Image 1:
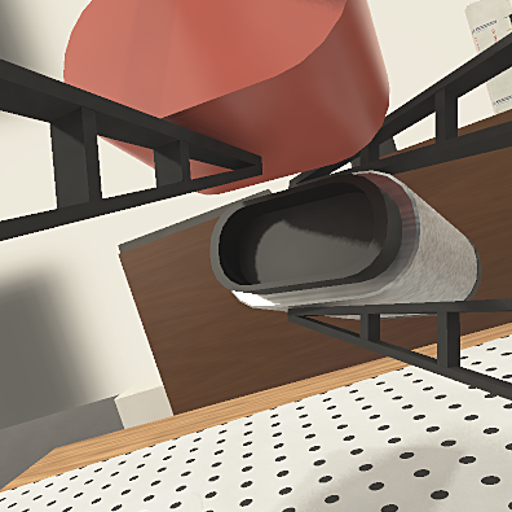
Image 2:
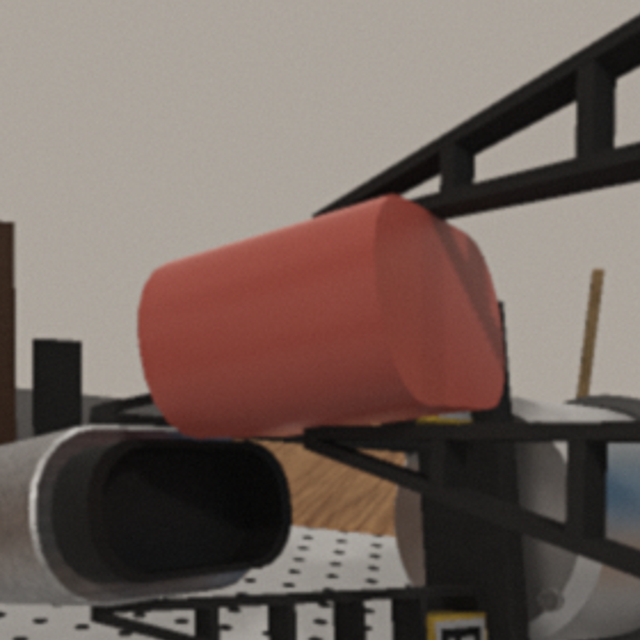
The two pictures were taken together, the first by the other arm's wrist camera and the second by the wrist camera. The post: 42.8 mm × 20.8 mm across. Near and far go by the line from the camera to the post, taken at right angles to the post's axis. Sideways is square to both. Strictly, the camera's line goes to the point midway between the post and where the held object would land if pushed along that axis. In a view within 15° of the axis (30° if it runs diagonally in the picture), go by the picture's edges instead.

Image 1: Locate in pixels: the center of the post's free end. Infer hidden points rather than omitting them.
(287, 236)

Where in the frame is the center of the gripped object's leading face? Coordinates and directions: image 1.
(269, 121)

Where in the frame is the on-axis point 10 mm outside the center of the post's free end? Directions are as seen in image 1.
(262, 227)

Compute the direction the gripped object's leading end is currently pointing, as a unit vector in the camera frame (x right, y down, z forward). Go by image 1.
[0.45, 0.07, 0.89]

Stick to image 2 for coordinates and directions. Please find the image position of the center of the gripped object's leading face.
(234, 356)

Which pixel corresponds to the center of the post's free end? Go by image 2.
(200, 506)

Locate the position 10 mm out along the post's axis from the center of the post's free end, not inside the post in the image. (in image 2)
(248, 501)

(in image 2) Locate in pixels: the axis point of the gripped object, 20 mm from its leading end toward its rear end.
(357, 330)

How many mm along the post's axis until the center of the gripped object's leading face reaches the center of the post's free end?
8.1 mm

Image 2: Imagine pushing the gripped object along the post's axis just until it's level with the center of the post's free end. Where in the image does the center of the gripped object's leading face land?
(197, 366)

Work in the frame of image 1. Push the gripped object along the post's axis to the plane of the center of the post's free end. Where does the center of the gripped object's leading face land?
(289, 135)

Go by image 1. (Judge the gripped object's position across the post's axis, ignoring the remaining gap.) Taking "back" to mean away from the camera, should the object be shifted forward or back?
forward

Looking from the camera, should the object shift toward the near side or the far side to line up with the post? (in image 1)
Near side

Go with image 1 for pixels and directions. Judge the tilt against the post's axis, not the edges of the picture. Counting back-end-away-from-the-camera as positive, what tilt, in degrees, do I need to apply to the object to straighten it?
9 degrees

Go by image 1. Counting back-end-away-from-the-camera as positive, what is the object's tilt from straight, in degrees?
-9 degrees

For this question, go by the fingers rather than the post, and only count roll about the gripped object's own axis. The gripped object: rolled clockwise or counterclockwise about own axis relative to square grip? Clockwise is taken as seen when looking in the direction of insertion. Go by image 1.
counterclockwise

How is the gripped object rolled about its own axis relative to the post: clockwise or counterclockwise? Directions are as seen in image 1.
counterclockwise

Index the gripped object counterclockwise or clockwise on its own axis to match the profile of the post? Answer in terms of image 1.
clockwise

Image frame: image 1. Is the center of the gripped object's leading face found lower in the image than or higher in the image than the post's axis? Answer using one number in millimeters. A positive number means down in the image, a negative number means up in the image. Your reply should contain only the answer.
-18.6

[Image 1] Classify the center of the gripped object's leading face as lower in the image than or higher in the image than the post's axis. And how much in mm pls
18.6 mm higher

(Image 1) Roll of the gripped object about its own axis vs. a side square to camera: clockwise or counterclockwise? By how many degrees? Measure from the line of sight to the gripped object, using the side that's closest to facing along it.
31° clockwise

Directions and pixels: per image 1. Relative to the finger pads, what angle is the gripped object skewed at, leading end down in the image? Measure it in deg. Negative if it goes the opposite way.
+8

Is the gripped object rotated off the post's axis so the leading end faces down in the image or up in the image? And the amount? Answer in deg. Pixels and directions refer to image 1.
6° down

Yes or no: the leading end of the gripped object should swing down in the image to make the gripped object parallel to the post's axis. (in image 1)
no
